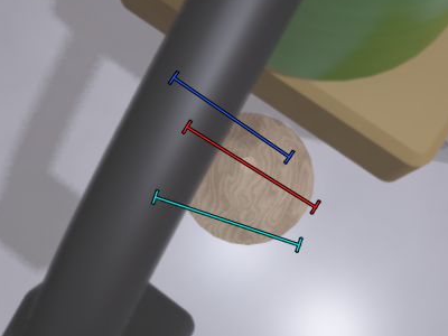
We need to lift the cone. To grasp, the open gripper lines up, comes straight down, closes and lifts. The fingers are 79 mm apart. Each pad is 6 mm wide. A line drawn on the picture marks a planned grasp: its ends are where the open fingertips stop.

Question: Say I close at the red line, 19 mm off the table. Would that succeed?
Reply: No
